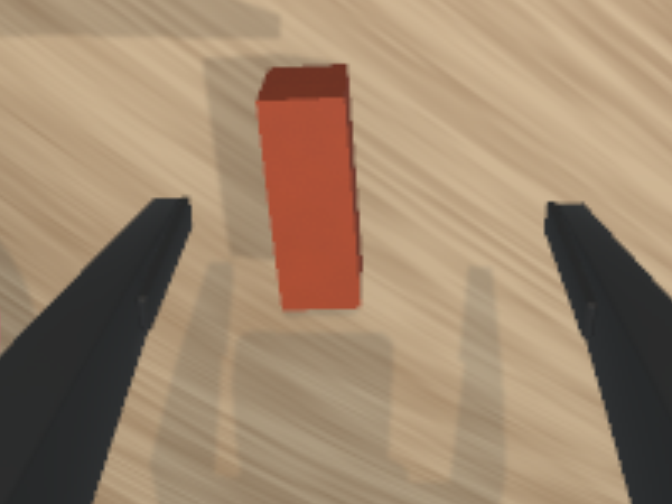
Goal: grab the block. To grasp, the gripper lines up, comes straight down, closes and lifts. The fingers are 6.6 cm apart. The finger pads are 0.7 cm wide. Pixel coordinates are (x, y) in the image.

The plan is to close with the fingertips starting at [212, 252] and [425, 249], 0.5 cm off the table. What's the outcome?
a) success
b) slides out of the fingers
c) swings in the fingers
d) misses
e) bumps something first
a
